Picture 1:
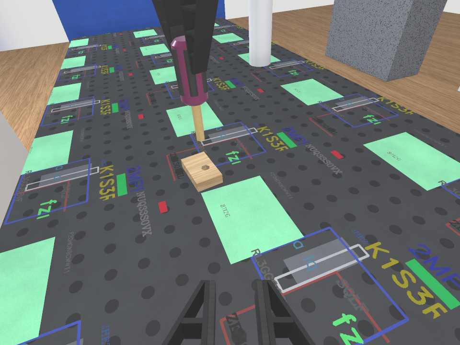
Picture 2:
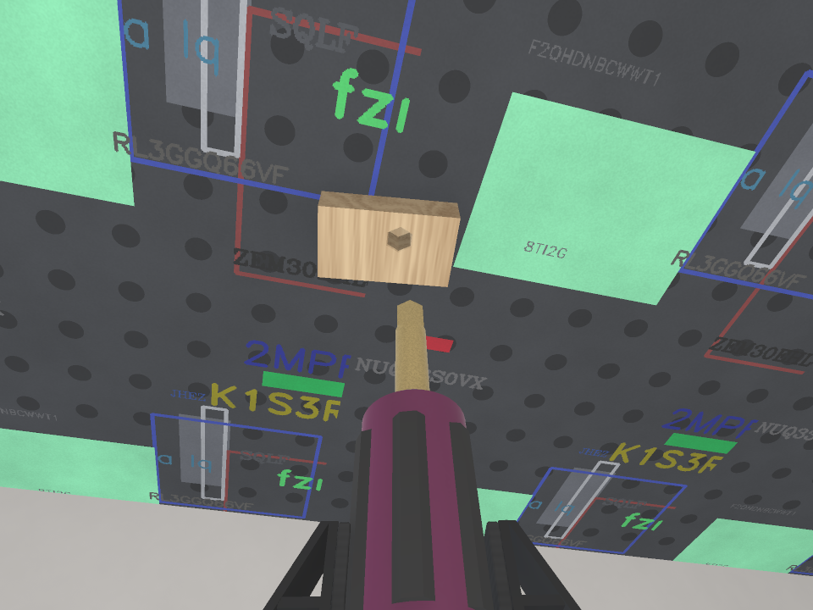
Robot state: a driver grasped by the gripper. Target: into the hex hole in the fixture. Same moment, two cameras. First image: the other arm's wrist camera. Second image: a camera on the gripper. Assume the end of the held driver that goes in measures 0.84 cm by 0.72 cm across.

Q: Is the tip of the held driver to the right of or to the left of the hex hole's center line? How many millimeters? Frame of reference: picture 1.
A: Left, 0.4 mm
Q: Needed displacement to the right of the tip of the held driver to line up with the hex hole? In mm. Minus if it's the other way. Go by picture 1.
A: 0.4
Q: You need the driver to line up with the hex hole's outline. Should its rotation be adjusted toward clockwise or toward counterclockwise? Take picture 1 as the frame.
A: It should be adjusted toward clockwise.
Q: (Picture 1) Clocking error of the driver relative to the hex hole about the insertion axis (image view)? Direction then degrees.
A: CCW 5 deg
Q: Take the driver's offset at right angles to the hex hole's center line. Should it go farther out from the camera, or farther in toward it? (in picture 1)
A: Farther out from the camera, 3.1 mm.
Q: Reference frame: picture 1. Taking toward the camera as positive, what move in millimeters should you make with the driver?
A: -3.1 mm
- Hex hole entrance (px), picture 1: (205, 167)
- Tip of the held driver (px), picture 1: (200, 139)
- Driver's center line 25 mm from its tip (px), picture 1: (197, 116)
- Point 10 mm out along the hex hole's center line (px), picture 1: (204, 160)
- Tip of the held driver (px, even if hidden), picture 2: (409, 310)
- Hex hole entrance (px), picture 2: (399, 239)
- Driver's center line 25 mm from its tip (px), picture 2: (411, 371)
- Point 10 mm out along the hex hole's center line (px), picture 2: (399, 255)
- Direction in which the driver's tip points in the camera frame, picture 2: [-0.02, -0.61, 0.80]
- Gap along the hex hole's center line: 37.5 mm
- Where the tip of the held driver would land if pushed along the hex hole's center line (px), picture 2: (407, 243)
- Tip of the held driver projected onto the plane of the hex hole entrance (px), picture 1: (205, 169)
